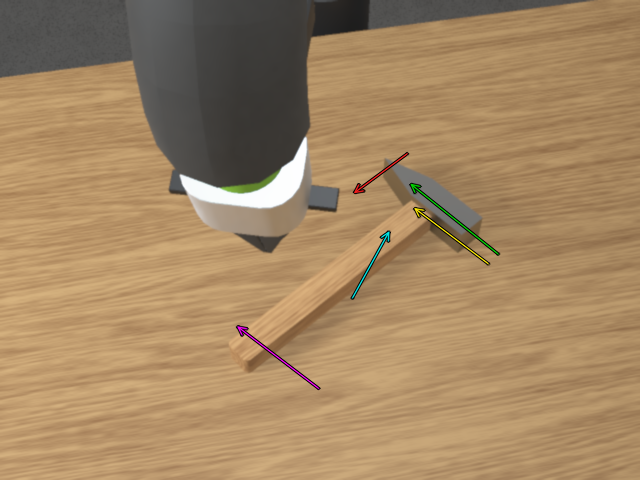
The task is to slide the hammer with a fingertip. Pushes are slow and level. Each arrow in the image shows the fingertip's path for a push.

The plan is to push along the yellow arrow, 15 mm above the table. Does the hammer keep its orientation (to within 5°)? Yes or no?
Yes

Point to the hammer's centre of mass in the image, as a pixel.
[423, 215]
